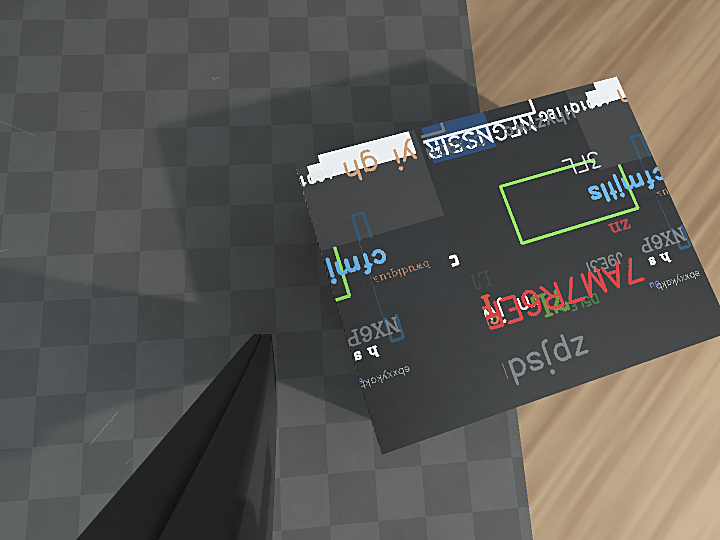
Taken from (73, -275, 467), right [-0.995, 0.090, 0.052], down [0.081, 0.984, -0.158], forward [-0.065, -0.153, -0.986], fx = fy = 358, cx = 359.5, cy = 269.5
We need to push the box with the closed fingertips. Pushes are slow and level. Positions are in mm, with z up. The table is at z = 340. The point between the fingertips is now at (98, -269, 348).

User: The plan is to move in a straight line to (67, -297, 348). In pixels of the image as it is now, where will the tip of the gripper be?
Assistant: (352, 260)

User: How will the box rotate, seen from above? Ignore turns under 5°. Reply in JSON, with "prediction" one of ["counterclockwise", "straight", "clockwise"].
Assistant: {"prediction": "clockwise"}
